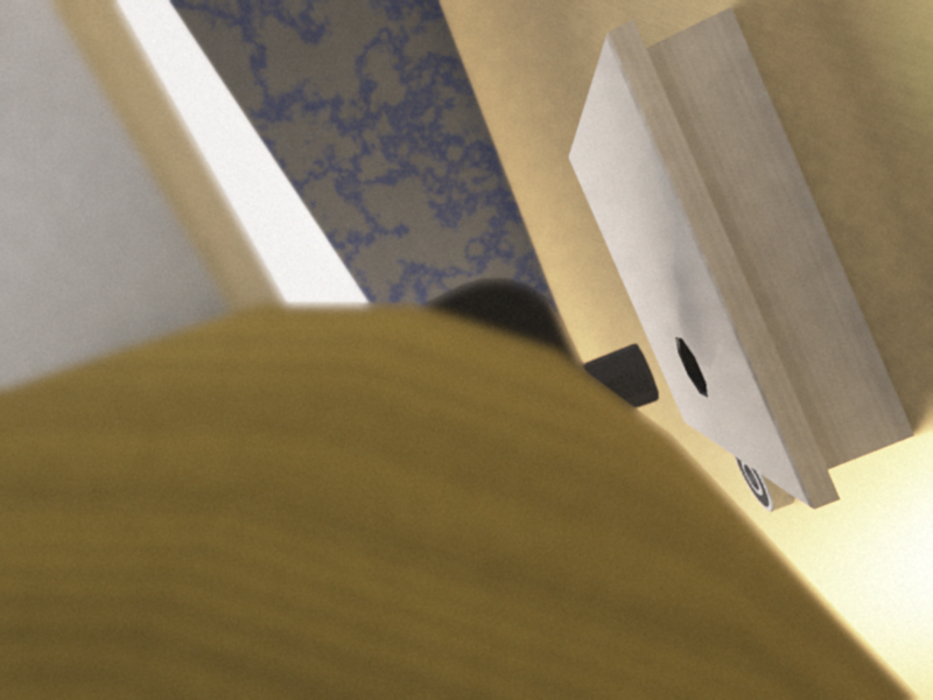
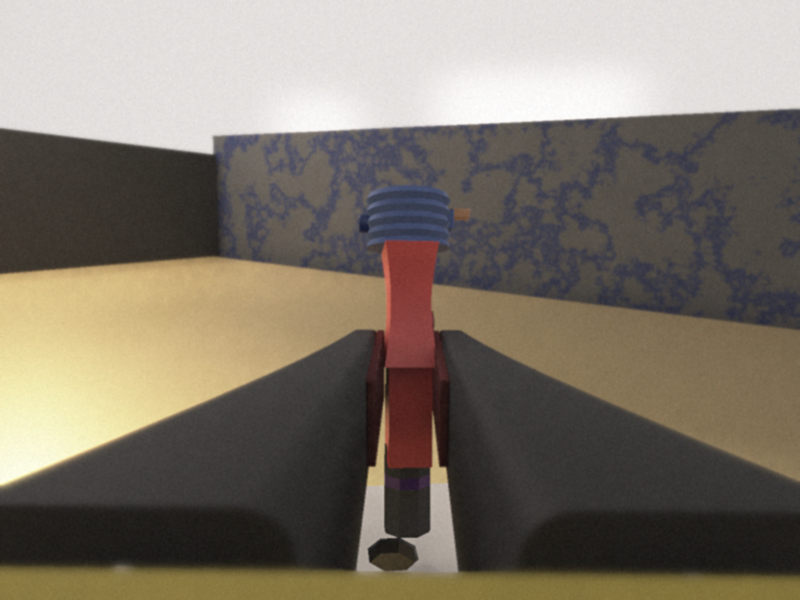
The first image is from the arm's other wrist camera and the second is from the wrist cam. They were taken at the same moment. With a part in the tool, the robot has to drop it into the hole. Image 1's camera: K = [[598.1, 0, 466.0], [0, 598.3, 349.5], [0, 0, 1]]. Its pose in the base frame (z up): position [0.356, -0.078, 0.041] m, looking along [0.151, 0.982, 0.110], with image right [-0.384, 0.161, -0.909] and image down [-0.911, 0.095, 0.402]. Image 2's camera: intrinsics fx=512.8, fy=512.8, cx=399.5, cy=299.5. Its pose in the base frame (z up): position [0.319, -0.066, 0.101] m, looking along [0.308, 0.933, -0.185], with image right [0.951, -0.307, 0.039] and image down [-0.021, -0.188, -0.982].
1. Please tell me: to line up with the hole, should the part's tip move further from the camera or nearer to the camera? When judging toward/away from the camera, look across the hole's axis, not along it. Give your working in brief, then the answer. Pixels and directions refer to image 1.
Image 1: leading end at [648, 370], hole at [691, 366]
Image 2: leading end at [406, 529], hole at [392, 553]
Let g be the gap along the axis, d the offset away from image 1's camera, and s the offset downward in image 1
s ≈ -2.4 mm
In image 1 it looks 7.1 mm out along the axis: 0.98 g + 0.21 d = 7.1
In image 2 it looks 5.3 mm out along the axis: 0.8 g + 0.57 d - 0.2 s = 5.3
Solving: g = 7.8 mm, d = -2.4 mm
Answer: Further

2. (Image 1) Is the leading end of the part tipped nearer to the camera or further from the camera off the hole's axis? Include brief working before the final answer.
If it were straight, the part would be seen about 82° from end-on
It's seen about 95° from end-on
Its tail end leans 95 - 82 = 13° further from the camera, so its leading end points nearer to the camera
Answer: Nearer

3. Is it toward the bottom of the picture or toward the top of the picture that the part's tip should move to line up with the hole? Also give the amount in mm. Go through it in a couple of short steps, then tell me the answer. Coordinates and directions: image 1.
Leading end at [648, 370], hole at [691, 366]
Gap along the axis ≈ 7.8 mm
Pushed straight in, it lands at [688, 353]
Its miss has a component of 13.1 px toward the top of the picture
Scale that way ≈ 5.46 px/mm
Offset = 13.1 / 5.46 = 2.4 mm
Answer: Down, 2.4 mm
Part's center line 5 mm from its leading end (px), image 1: [622, 380]
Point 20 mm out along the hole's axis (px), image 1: [591, 408]
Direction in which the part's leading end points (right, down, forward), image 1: [0.86, -0.37, -0.35]
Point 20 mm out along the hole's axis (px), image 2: [395, 478]
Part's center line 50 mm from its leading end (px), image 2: [407, 318]
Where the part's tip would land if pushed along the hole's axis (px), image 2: [405, 558]

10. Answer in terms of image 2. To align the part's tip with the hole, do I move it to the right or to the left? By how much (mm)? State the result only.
Left, 3.1 mm

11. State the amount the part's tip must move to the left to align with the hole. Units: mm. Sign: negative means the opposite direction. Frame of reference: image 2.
3.1
